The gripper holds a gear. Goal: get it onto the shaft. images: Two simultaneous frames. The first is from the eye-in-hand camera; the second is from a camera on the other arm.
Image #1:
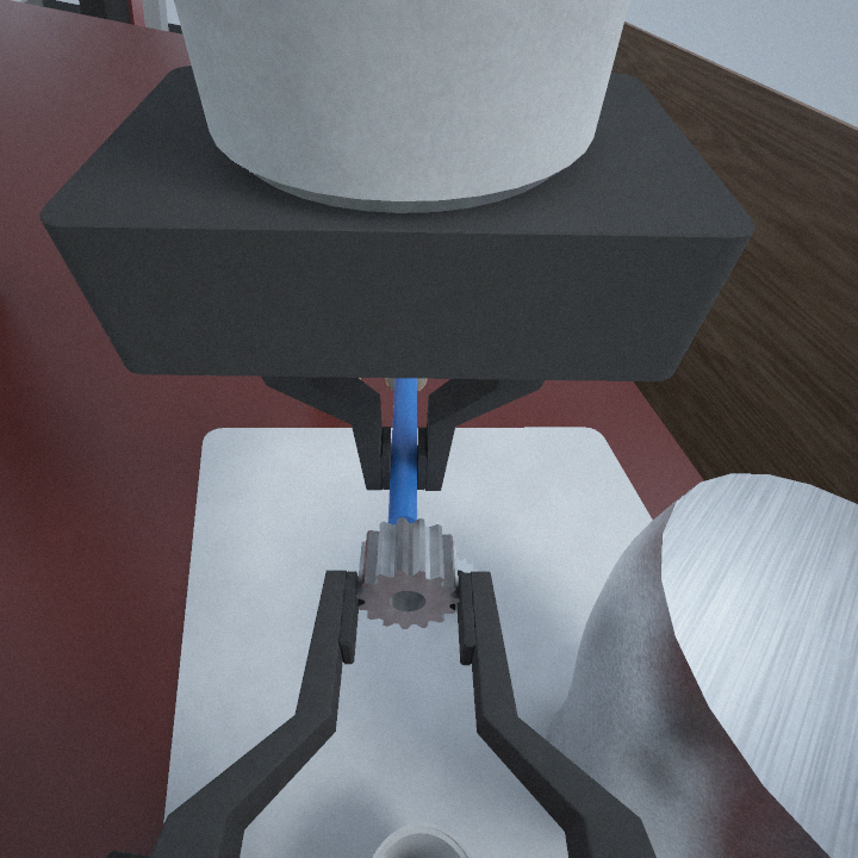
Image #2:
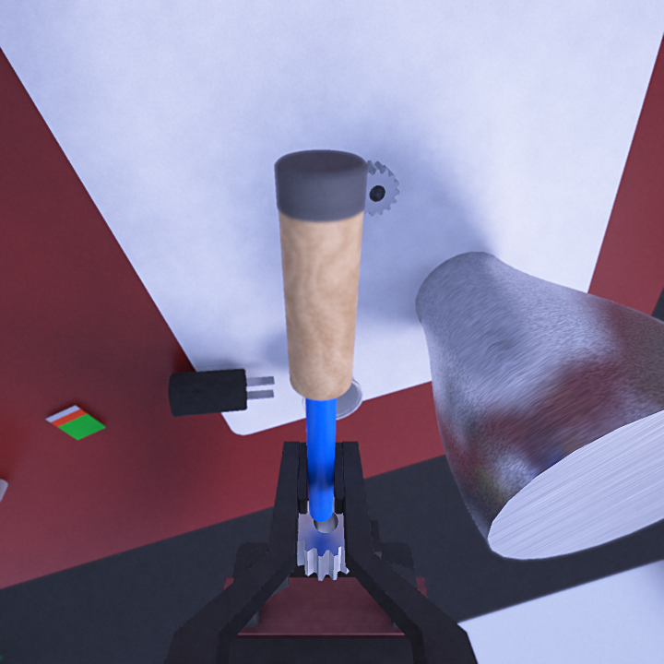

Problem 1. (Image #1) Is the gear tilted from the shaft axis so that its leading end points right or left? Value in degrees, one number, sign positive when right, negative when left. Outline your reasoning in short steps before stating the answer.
Leading end at (408, 548)
10 mm back along its center line: (407, 584)
If it were straight, that would be at (408, 587)
The difference has a component of 0.2 px left
At about 4.4 px/mm, that's 0.2 / 4.4 = 0.0 mm
Its rear end leans asin(0.0 / 10) = 0° that way
Answer: 0
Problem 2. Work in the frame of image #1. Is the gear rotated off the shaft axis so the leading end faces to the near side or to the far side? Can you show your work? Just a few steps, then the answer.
If it were straight, the gear would be seen about 58° from end-on
It's seen about 52° from end-on
Its rear end leans 58 - 52 = 6° to the near side, so its leading end points to the far side
Answer: far side
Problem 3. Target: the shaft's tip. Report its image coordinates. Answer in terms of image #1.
(402, 524)
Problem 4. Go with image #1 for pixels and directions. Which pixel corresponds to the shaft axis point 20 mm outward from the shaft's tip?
(400, 599)
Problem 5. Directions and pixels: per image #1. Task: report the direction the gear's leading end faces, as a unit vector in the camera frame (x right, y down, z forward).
[0.01, -0.62, 0.79]
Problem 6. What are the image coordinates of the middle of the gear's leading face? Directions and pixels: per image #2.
(325, 521)
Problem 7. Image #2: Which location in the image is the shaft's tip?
(320, 509)
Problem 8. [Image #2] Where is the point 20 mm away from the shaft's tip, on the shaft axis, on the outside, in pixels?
(320, 539)
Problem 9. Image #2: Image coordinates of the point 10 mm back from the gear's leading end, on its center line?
(325, 538)
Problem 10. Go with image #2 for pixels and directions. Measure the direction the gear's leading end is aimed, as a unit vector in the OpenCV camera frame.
[0.00, -0.85, -0.53]
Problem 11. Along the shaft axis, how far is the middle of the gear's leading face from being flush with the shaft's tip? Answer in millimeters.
7.1 mm
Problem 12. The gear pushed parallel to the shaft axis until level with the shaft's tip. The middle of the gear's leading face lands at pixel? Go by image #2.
(326, 510)
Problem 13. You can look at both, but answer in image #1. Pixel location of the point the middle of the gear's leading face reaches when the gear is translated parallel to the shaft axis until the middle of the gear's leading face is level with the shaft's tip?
(408, 524)
